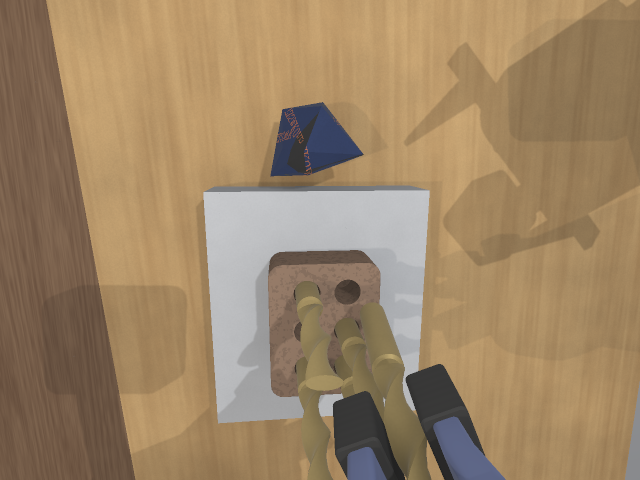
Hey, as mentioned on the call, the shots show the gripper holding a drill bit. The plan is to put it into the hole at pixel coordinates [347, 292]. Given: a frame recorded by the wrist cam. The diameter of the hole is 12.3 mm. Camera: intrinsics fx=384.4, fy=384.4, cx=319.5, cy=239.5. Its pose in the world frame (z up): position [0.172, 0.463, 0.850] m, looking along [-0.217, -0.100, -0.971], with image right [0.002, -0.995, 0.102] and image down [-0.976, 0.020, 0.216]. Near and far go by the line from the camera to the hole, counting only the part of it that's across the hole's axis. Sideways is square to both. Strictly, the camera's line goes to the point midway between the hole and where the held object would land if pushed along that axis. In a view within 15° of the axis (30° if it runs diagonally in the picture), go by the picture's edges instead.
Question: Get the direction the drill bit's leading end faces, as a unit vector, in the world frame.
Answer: [0.05, -0.10, -0.99]
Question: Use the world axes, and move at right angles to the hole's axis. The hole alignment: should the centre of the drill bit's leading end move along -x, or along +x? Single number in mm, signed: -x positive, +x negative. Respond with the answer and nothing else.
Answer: -5.3
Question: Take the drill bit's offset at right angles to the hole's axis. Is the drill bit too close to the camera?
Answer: No.
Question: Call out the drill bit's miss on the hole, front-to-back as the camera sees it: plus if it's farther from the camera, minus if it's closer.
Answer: +8.8 mm
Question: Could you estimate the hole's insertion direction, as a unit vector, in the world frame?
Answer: [0.00, 0.00, -1.00]
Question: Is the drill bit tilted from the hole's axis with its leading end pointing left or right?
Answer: Right
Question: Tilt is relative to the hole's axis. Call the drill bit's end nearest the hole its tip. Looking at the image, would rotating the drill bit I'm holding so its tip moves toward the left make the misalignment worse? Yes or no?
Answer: No
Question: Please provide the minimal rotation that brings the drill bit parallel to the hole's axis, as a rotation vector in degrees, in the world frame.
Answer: [6, 3, 0]
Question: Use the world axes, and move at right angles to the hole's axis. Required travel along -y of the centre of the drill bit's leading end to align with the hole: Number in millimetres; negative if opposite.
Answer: -8.7
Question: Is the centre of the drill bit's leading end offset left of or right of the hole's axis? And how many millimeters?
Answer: 5.2 mm right
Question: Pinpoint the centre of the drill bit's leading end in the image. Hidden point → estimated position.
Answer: (371, 312)
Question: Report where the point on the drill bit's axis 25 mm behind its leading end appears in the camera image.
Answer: (380, 342)
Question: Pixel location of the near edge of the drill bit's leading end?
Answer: (367, 304)
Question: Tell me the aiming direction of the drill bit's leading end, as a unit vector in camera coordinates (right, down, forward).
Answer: [0.00, -0.26, 0.96]
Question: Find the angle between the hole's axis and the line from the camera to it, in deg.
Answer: 23
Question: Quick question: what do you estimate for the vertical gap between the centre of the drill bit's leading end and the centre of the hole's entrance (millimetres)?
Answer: 12.0
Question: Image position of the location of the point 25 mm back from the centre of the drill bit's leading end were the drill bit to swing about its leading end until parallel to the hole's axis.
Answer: (387, 339)
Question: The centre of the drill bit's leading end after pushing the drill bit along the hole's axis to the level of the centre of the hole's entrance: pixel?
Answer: (365, 302)
